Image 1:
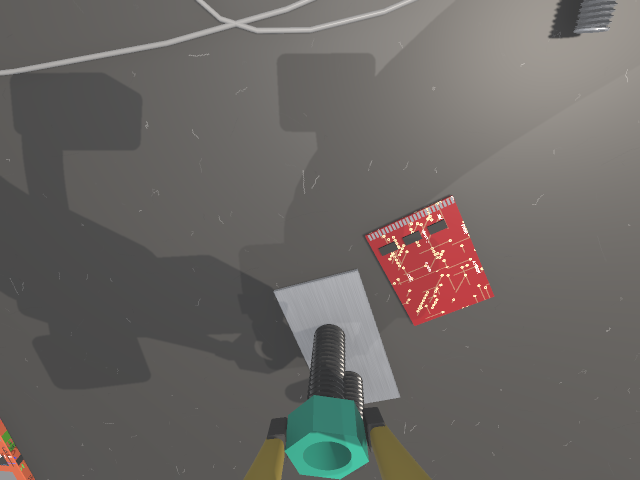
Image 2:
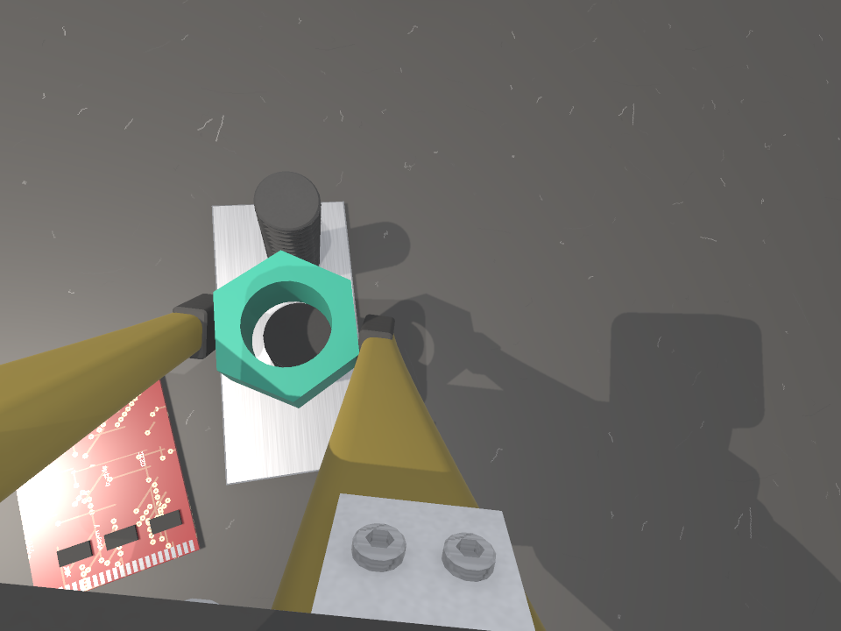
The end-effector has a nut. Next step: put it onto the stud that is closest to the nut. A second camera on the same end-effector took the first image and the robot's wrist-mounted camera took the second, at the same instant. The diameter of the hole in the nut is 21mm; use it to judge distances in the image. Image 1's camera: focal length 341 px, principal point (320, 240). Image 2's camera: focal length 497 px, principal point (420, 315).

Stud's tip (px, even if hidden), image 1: (325, 412)
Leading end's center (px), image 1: (326, 419)
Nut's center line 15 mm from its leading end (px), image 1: (327, 451)
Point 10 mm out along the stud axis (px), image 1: (324, 431)
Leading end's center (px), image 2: (293, 339)
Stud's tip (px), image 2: (298, 335)
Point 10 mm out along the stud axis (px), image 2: (297, 328)
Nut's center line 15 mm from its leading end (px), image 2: (287, 325)
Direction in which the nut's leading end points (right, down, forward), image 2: [-0.16, 0.26, 0.95]
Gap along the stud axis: 6 mm
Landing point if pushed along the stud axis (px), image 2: (293, 342)
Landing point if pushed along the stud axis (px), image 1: (327, 409)

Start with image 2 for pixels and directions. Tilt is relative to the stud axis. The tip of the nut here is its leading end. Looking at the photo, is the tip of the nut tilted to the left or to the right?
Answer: To the right.

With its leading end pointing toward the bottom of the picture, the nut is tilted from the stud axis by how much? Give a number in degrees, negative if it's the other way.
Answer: +2

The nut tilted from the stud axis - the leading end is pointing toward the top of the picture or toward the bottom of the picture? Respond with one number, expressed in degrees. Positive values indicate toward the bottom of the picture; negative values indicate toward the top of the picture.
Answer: +2

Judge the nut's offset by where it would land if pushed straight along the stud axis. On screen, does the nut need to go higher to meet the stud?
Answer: Yes

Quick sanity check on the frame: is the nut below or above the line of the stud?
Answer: Below

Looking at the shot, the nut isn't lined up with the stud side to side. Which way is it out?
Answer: Left

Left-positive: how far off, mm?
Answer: 1 mm
